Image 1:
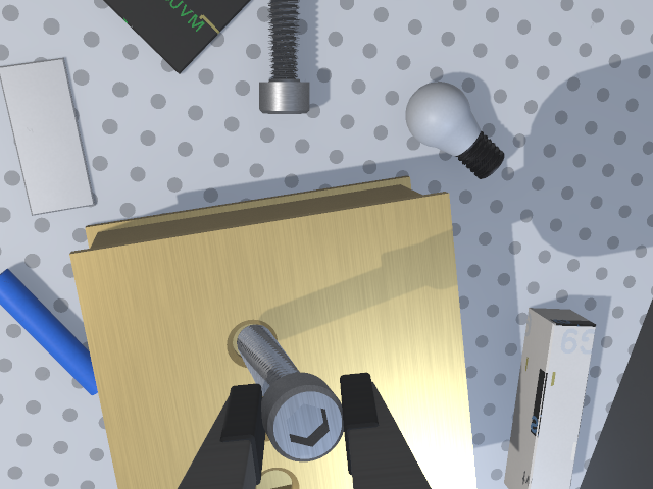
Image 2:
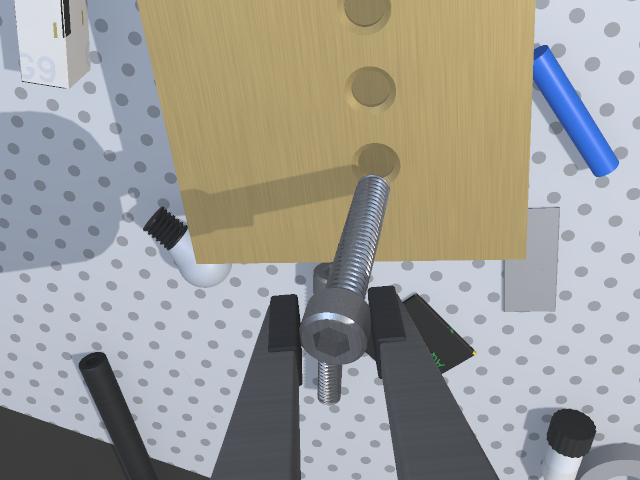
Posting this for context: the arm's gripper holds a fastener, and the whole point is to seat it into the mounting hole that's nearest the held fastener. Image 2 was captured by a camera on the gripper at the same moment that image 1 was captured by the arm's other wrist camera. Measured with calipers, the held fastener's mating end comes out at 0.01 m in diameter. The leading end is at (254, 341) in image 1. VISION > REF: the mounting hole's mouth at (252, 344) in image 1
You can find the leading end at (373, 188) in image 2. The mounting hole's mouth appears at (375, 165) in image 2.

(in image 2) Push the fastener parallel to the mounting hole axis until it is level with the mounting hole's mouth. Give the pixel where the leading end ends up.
(375, 175)
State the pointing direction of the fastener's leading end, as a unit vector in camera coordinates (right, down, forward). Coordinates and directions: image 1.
[-0.25, -0.13, 0.96]
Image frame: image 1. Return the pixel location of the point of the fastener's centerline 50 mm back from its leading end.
(292, 401)
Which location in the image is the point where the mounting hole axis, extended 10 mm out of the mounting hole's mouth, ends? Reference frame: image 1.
(256, 356)
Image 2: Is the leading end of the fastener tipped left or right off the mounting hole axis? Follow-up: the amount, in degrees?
Right, 3°
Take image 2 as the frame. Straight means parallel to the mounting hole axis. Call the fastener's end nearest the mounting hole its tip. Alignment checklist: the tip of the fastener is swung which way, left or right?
right
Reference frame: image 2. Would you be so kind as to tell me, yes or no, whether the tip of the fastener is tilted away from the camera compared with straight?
No
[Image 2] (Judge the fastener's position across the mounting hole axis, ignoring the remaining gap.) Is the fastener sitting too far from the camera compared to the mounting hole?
Yes
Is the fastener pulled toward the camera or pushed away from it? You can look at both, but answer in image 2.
pushed
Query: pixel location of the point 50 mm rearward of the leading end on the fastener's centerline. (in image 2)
(343, 300)
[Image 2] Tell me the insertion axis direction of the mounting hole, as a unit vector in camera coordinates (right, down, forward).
[0.13, -0.53, 0.84]
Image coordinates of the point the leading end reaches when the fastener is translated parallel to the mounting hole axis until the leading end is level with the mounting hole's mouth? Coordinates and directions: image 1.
(251, 332)
